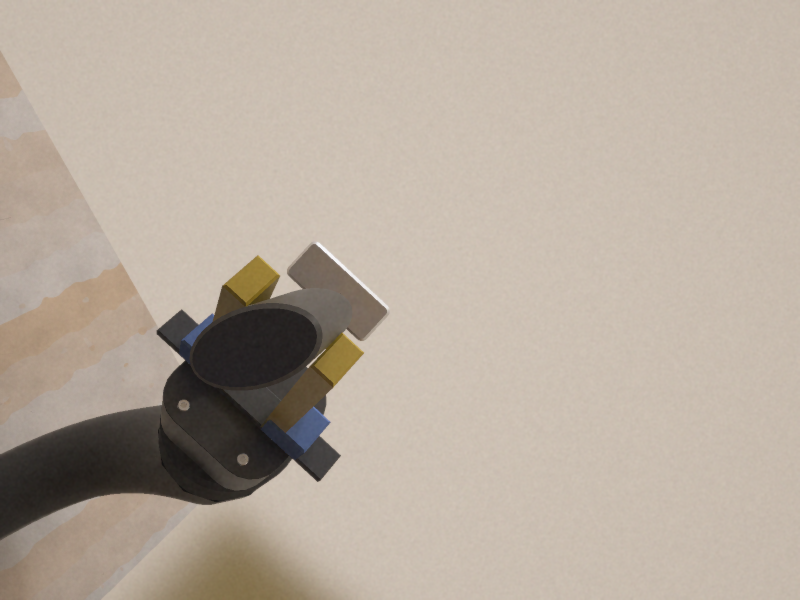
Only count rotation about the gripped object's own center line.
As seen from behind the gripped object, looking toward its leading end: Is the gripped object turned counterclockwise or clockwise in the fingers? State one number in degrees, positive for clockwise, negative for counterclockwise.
-31
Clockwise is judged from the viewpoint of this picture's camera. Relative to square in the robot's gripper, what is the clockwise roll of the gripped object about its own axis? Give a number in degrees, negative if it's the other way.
31
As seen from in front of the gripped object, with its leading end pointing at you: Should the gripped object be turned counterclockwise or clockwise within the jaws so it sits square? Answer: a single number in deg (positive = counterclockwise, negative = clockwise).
31
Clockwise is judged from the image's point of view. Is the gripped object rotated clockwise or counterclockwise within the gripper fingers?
clockwise
